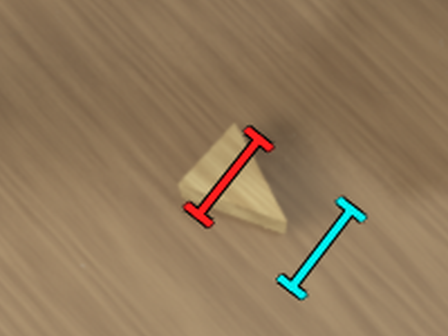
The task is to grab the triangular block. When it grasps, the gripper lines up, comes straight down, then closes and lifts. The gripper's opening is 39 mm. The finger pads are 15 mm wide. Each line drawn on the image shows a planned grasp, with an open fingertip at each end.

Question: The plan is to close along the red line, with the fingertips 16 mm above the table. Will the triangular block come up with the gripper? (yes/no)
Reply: yes
